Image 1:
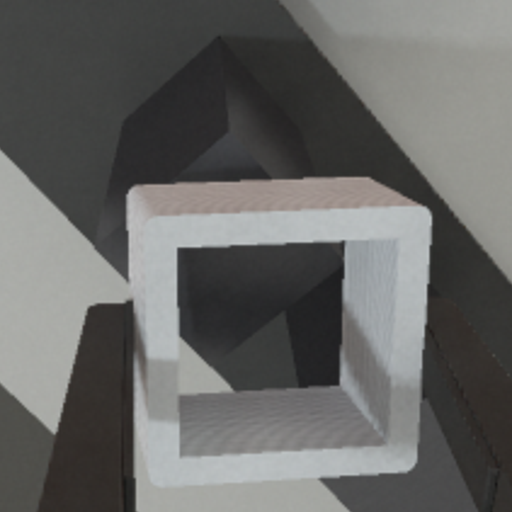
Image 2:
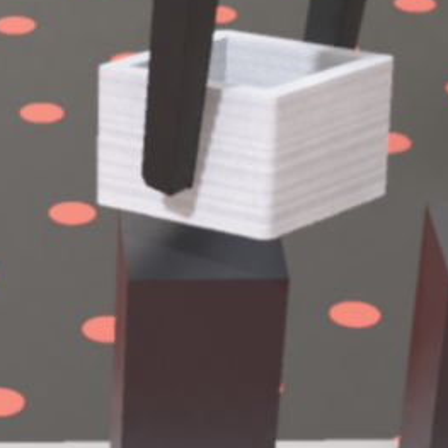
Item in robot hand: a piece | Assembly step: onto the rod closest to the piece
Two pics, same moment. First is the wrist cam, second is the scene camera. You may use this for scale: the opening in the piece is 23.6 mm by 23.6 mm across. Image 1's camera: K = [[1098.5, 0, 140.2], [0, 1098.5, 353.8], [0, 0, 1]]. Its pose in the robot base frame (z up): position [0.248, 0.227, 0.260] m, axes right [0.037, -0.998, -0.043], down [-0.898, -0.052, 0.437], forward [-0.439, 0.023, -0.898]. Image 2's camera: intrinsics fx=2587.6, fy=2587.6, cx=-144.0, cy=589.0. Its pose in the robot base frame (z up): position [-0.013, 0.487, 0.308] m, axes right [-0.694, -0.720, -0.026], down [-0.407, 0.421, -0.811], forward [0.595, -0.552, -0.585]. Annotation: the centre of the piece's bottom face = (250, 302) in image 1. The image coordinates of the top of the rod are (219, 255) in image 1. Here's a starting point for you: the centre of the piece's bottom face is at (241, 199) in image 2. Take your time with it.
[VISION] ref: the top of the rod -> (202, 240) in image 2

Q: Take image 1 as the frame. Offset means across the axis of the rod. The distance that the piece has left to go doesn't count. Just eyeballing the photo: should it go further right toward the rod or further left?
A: It should go further left.

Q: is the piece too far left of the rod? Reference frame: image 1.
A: no

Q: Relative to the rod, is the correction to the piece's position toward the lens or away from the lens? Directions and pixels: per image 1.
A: Toward the lens

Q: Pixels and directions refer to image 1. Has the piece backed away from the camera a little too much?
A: Yes

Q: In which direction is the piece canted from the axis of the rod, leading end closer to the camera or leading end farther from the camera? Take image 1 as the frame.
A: farther

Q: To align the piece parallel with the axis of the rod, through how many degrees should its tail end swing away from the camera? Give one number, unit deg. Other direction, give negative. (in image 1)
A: 7

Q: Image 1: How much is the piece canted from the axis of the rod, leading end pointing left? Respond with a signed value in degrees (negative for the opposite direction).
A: 9

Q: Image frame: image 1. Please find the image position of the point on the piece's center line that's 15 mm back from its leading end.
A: (276, 337)

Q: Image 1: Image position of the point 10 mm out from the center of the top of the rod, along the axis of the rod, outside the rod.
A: (221, 284)

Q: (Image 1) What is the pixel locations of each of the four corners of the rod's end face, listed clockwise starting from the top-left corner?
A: (93, 247), (229, 130), (346, 262), (210, 367)

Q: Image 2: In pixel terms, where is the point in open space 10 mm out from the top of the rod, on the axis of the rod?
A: (205, 178)

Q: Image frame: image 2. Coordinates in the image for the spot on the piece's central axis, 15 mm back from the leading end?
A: (244, 96)

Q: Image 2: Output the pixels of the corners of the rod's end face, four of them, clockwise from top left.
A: (118, 204), (273, 203), (289, 278), (127, 279)

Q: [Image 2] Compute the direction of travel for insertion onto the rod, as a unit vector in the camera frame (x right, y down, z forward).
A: [0.03, 0.81, 0.58]

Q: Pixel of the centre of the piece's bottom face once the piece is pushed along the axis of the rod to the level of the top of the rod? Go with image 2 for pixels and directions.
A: (238, 239)

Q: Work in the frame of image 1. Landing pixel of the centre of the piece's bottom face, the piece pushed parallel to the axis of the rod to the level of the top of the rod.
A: (248, 282)

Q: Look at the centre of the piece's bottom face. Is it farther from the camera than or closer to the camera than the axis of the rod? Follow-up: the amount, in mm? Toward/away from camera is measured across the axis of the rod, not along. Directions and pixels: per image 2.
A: farther, 1.0 mm
